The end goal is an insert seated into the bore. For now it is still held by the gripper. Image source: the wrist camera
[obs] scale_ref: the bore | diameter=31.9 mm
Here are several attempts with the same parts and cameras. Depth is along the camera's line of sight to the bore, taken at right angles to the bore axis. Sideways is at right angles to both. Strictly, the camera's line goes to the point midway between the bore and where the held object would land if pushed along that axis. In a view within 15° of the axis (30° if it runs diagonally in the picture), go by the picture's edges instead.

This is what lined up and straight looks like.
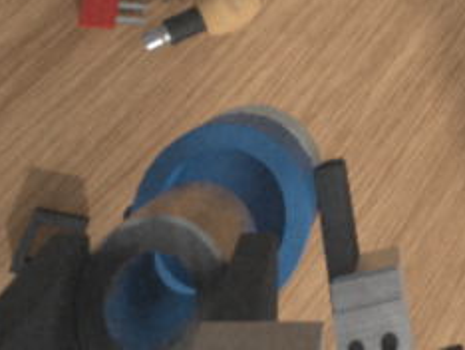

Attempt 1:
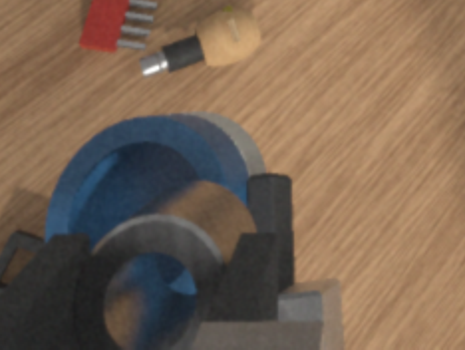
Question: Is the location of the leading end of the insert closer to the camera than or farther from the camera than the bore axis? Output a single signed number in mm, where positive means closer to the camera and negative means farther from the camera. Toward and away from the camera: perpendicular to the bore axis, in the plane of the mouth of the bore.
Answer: 14.0

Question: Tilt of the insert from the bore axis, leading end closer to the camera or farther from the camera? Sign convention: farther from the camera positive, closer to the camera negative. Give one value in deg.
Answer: 0.7

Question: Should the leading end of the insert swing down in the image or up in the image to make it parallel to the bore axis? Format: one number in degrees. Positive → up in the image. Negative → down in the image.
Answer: -7.4
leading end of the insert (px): (192, 251)

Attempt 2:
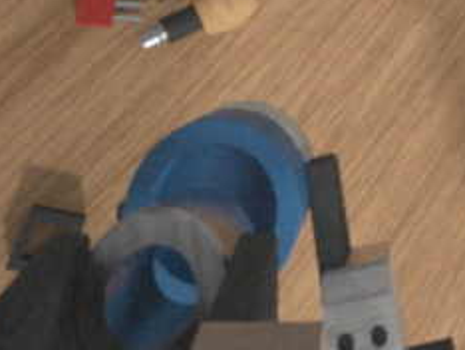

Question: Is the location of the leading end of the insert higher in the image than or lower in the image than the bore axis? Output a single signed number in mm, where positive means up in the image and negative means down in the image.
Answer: -2.5

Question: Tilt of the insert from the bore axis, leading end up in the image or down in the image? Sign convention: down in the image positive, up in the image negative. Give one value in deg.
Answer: 6.0

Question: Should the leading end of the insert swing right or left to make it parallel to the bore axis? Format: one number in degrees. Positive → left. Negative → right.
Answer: -0.2
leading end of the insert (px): (191, 260)

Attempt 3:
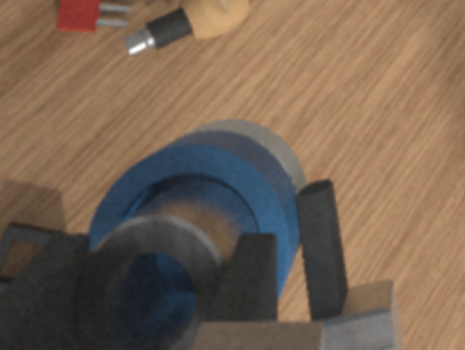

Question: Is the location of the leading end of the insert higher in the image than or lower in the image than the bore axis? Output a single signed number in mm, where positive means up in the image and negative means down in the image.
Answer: 1.3

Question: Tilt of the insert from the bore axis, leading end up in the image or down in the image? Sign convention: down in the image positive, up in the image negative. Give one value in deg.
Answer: -0.1

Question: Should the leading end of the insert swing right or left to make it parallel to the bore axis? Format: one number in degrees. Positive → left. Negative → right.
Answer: 1.1
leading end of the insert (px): (194, 251)

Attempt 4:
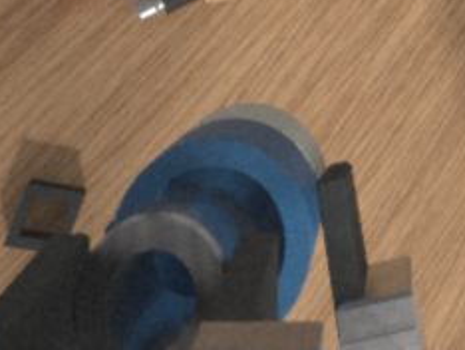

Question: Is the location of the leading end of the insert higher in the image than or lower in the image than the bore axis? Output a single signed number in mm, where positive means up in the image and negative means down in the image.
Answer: -0.3

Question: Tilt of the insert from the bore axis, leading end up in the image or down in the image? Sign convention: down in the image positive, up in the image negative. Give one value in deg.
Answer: 7.1
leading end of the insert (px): (193, 254)

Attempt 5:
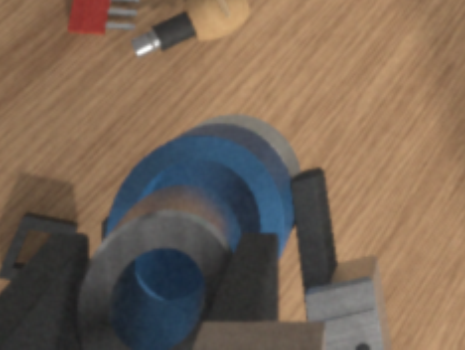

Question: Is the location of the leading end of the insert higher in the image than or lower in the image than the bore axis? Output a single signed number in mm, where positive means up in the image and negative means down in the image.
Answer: 2.3

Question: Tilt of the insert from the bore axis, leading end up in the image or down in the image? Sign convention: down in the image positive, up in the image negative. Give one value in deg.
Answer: 3.2

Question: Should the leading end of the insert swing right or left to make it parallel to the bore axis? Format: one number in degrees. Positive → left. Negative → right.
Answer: -11.4
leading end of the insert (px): (175, 256)

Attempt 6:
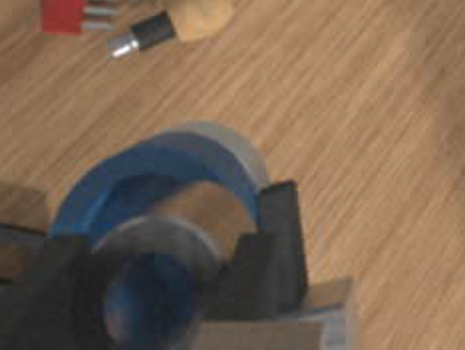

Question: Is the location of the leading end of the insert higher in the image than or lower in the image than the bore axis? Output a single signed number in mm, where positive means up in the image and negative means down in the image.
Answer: 2.4

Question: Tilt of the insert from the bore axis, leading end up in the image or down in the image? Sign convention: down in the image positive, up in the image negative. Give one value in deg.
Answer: 0.0

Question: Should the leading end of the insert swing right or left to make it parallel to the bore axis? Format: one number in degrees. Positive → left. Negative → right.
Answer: 0.0
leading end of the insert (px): (192, 251)

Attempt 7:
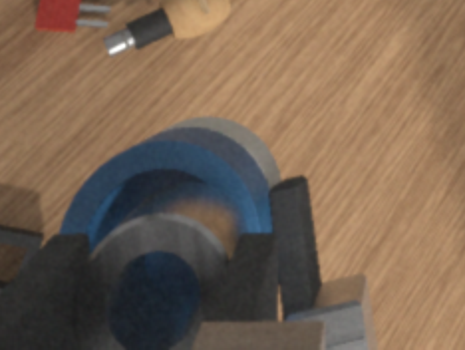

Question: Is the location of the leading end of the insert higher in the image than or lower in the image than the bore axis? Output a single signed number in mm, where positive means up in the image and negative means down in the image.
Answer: 0.5

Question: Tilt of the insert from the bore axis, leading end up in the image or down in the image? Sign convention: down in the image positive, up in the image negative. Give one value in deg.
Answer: 0.6

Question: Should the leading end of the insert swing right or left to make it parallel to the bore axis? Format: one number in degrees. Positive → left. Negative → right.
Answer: -4.6
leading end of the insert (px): (183, 252)
